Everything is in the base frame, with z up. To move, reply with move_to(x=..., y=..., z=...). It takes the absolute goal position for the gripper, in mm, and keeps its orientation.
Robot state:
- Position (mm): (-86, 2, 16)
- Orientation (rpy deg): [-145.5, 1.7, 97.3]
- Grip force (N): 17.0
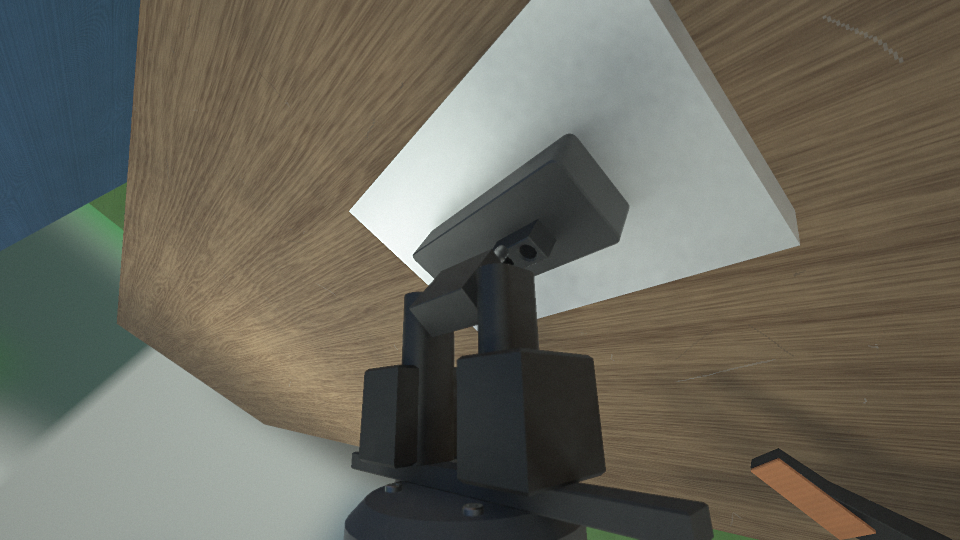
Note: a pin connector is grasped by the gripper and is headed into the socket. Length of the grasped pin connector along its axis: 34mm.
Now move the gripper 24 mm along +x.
move_to(x=-62, y=2, z=16)
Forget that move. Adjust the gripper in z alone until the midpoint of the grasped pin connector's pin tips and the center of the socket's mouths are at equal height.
move_to(x=-86, y=2, z=14)
